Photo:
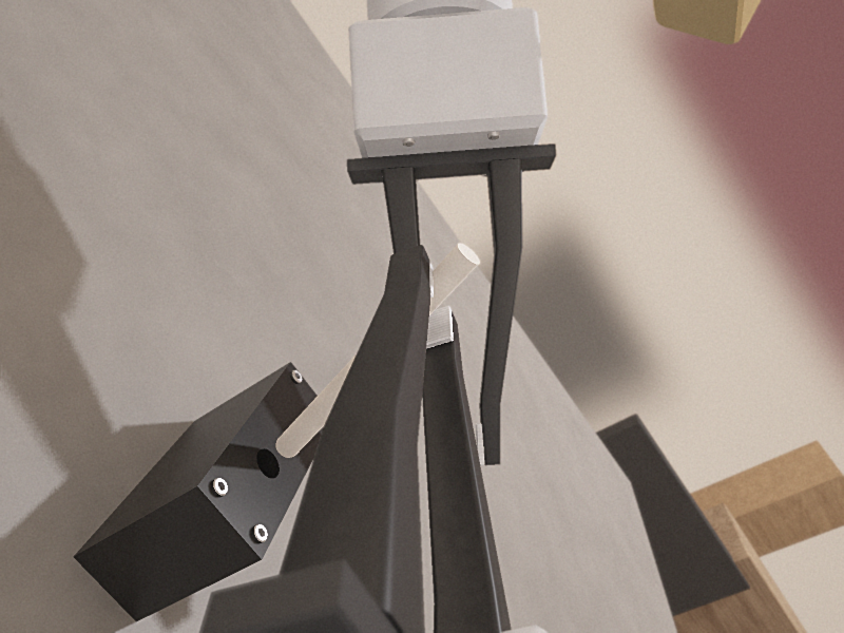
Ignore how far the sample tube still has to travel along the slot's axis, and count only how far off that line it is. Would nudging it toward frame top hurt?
Yes
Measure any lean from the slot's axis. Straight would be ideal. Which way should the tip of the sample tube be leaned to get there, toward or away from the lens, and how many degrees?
Toward the lens, 9°
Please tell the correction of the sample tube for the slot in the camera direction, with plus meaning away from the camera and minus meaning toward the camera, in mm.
-2.4 mm
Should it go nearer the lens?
Yes
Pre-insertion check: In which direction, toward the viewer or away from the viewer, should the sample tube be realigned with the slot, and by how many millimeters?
Toward the viewer, 2.4 mm
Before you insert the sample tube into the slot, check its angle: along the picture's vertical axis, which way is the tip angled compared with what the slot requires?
Down
